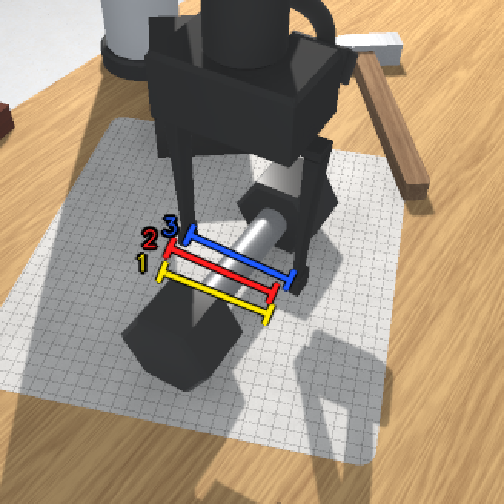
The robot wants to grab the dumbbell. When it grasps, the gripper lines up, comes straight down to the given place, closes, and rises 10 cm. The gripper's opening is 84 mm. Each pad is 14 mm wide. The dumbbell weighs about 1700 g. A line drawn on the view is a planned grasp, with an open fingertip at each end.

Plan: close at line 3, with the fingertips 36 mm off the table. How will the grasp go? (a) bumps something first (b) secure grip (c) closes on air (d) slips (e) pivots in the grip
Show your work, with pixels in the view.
Open fingertips: (189, 234) and (289, 280)
Way in: clear.
The fingers overlap it by 6 mm from their tips.
They meet a corner or a slope.
That's too steep for friction to hold.
Answer: d
